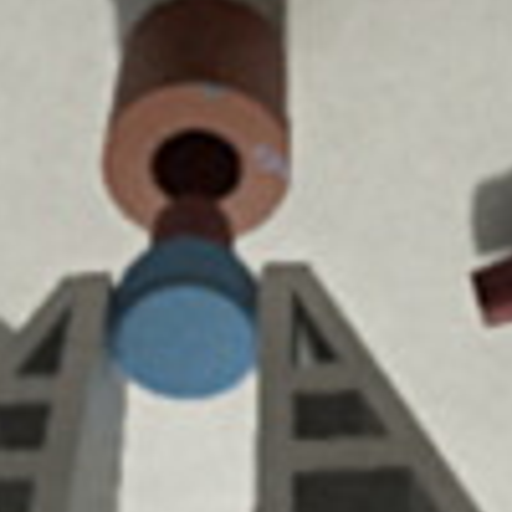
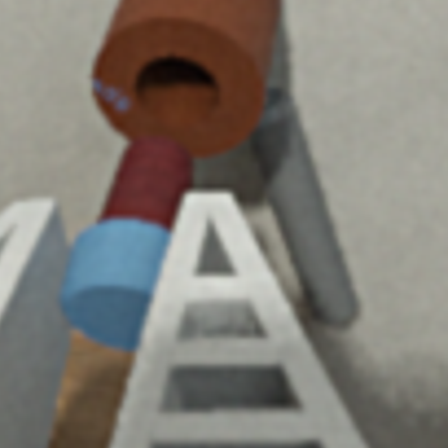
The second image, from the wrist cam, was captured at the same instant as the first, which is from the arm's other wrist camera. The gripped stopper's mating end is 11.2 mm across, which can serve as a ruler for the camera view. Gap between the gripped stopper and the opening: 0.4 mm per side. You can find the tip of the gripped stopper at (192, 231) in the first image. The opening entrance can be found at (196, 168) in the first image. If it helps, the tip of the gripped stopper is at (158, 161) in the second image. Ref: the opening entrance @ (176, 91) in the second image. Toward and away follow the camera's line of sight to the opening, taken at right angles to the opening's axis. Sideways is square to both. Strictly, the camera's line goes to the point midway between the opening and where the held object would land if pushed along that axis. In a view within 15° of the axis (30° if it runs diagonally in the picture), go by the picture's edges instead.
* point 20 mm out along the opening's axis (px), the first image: (190, 264)
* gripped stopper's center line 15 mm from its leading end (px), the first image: (188, 298)
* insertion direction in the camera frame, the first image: [0.03, -0.63, 0.77]
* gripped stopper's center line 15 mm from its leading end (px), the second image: (137, 256)
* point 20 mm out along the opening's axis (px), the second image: (150, 190)
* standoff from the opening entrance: 14.1 mm
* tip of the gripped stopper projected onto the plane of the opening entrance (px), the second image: (176, 93)
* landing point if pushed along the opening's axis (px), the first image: (196, 166)

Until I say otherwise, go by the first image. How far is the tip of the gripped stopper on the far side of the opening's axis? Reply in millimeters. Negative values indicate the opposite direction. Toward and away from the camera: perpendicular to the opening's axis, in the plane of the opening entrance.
-0.4

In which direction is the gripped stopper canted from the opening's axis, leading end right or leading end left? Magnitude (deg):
0°

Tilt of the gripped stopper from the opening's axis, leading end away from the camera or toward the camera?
away
